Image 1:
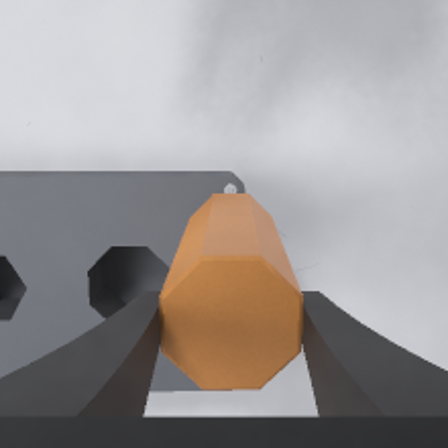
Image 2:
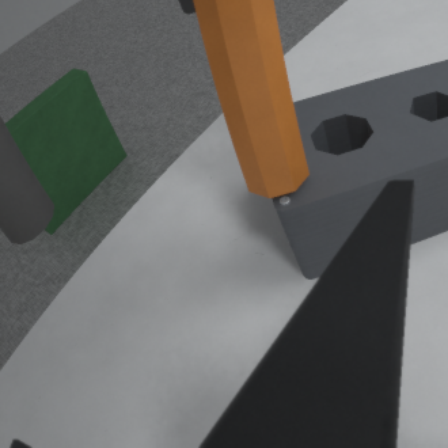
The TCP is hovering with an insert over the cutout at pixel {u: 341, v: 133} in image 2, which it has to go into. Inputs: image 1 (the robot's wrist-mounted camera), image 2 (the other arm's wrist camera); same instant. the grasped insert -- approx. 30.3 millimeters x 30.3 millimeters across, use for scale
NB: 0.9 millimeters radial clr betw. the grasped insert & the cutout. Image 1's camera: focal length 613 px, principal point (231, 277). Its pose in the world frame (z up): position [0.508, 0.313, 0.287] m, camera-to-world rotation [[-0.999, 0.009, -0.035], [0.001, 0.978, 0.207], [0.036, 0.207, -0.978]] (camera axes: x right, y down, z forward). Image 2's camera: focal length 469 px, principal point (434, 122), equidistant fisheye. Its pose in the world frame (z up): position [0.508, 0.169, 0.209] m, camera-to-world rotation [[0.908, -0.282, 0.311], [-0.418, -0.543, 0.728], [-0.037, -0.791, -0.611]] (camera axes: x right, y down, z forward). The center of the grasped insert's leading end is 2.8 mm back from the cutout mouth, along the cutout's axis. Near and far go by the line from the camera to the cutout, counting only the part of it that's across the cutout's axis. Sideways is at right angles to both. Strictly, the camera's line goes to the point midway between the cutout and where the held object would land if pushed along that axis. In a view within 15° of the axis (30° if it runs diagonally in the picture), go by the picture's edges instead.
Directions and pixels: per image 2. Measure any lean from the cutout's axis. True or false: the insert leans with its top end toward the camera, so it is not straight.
False
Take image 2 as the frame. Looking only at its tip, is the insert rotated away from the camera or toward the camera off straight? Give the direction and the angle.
Toward the camera, 3°
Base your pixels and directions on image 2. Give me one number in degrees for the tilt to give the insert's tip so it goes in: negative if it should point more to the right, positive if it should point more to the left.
-2°
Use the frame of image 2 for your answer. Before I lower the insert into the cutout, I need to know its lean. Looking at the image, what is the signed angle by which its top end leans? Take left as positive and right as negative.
-2°
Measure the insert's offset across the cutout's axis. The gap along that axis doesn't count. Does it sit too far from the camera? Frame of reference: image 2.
No.
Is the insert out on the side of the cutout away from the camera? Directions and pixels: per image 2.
No
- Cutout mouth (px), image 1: (130, 287)
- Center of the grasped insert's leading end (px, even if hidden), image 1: (231, 233)
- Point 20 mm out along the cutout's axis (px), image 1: (123, 300)
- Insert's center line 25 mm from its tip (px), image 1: (231, 247)
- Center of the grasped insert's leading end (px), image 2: (277, 176)
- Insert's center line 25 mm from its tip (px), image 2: (265, 134)
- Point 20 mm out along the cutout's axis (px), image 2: (335, 102)
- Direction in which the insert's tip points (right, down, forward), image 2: [0.03, 0.83, 0.56]
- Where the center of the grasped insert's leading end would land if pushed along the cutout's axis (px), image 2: (279, 180)
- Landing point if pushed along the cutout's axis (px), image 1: (230, 232)
